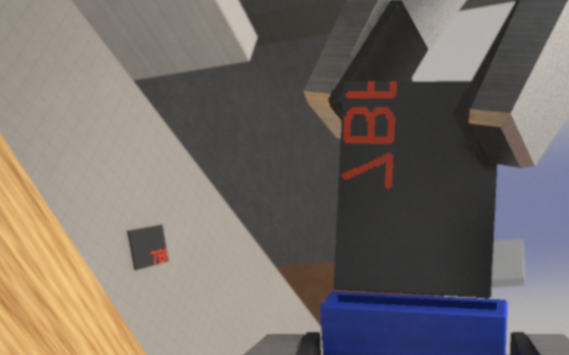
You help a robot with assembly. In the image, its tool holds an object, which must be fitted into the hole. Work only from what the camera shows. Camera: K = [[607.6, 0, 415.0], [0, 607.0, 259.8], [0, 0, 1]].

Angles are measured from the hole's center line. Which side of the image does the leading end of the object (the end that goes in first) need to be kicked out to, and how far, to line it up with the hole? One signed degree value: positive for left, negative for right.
-3.6°

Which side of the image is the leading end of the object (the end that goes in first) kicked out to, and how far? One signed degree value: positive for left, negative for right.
3.6°

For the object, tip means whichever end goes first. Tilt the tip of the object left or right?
Right

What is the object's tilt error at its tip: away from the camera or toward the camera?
The tip is off by 18.1° toward the camera.

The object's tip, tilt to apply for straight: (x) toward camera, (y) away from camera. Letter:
y
